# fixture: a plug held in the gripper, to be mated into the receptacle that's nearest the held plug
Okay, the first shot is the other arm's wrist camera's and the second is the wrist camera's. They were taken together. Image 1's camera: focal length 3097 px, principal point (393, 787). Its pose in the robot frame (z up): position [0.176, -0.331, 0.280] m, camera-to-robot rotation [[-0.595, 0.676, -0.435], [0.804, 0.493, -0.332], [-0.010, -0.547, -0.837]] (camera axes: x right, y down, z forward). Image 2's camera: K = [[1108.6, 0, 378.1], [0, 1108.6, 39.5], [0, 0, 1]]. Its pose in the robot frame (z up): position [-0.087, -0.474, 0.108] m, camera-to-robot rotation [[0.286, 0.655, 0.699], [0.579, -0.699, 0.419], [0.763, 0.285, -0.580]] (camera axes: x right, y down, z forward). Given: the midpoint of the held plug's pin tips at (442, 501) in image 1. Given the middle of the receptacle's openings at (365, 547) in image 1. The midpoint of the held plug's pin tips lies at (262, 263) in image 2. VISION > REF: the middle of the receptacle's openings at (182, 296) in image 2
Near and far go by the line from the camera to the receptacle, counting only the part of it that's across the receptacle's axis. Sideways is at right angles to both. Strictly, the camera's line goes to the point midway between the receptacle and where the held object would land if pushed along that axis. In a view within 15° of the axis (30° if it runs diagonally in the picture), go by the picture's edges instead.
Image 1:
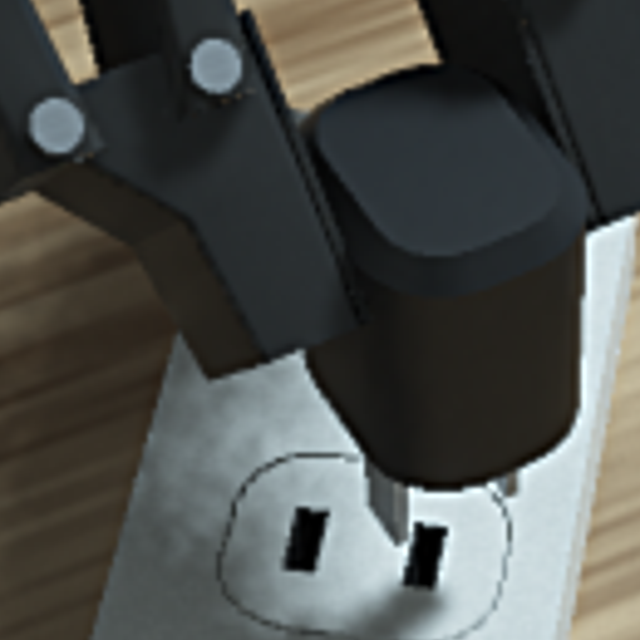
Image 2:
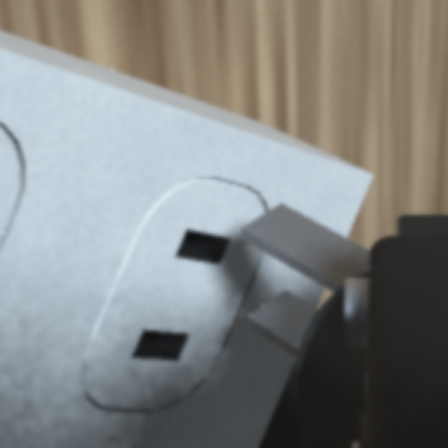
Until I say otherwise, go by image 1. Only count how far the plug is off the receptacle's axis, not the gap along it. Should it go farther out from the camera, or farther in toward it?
Farther out from the camera, 1.3 mm.
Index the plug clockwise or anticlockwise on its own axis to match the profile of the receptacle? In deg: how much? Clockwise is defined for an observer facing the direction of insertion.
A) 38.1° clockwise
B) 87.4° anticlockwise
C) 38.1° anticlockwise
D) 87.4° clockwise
A
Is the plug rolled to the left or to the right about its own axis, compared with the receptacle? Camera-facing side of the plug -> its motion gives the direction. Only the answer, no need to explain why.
right
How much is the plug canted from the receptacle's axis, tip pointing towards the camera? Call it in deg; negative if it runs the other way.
0.2
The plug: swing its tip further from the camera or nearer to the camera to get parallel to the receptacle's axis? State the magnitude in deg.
0.2° further
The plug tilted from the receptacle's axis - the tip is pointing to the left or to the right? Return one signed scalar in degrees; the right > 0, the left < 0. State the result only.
0.8
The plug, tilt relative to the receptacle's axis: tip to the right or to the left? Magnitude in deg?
0.8° right
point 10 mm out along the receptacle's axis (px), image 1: (363, 487)
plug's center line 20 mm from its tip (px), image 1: (440, 371)
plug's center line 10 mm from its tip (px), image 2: (325, 301)
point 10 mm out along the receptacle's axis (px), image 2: (239, 332)
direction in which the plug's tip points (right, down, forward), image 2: [-0.76, -0.30, 0.58]
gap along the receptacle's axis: 9.2 mm
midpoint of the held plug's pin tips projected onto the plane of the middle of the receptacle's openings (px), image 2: (208, 233)
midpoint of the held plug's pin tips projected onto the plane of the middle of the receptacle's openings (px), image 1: (442, 556)
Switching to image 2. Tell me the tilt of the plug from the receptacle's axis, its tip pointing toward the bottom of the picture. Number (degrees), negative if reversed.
-0.8
